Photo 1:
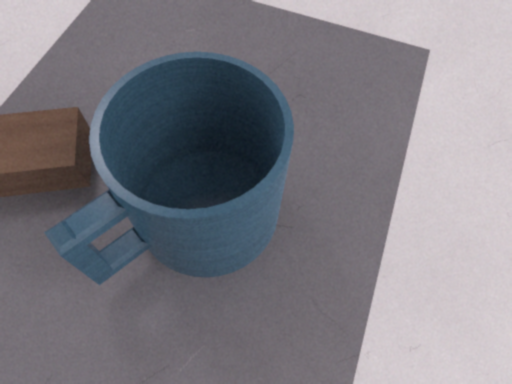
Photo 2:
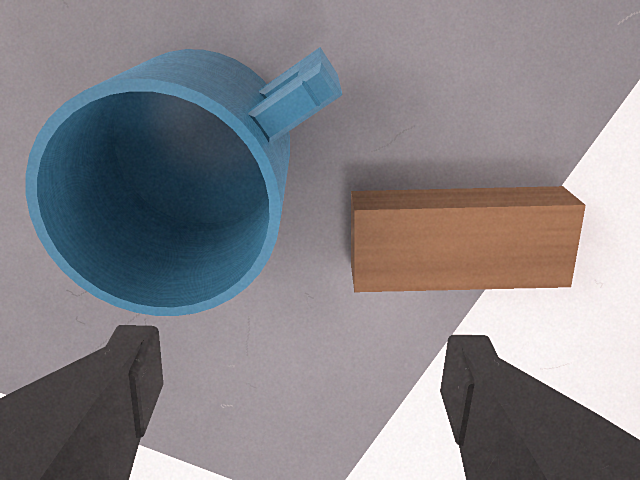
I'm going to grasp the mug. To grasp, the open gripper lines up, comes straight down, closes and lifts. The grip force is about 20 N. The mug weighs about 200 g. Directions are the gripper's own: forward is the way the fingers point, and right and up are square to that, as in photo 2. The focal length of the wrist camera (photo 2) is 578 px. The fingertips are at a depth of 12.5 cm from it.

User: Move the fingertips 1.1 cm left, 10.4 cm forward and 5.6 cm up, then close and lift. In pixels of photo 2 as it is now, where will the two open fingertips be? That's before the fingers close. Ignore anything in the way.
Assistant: (191, 37) and (370, 44)

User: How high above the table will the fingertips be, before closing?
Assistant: 4.0 cm

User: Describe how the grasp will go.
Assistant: A finger hits the mug on the way in.
